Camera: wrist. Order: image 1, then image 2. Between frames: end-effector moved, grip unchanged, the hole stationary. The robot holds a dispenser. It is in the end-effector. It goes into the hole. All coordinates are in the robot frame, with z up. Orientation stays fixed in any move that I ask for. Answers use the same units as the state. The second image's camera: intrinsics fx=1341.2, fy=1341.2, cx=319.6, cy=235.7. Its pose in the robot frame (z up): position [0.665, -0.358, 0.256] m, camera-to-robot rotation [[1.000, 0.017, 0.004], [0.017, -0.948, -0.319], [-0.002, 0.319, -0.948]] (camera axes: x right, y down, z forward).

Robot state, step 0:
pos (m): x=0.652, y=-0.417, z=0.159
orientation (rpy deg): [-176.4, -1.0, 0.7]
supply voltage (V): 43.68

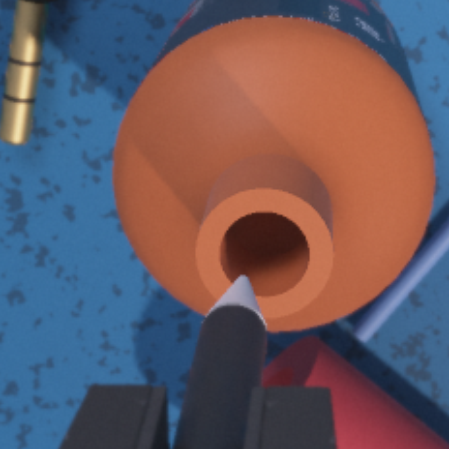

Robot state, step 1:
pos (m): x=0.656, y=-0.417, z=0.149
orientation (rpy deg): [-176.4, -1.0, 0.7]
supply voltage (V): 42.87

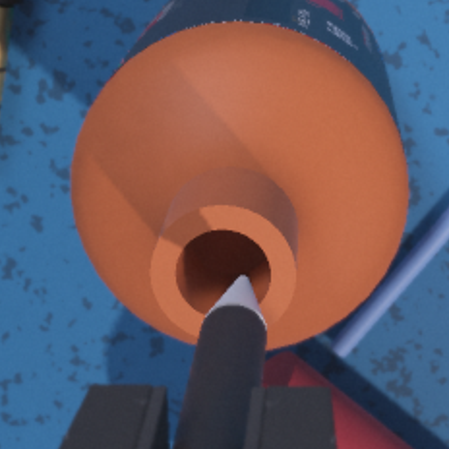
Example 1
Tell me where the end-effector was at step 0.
x=0.652, y=-0.417, z=0.159
